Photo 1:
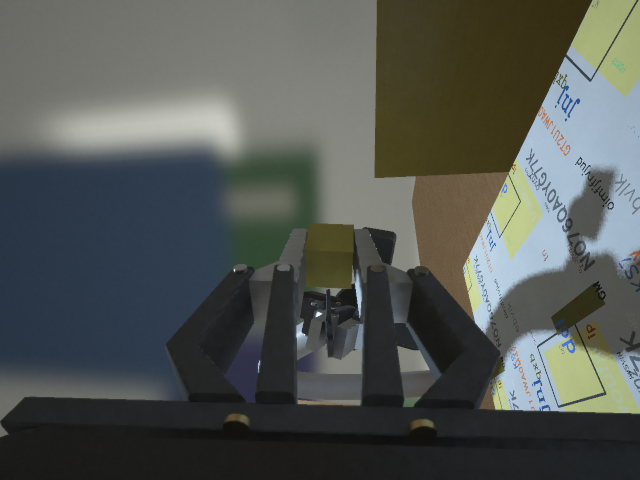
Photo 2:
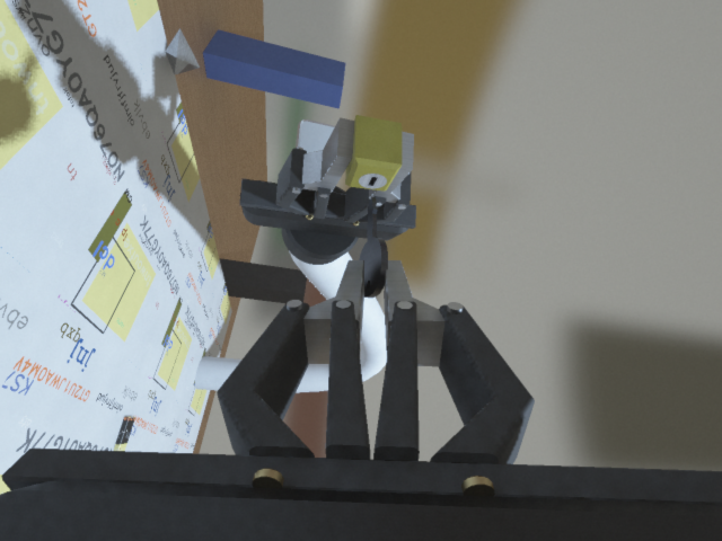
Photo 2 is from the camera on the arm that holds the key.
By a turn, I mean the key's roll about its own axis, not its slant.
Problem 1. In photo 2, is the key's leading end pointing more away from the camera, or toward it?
Away
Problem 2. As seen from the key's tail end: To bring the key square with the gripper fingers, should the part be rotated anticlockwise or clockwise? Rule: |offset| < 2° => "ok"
Anticlockwise
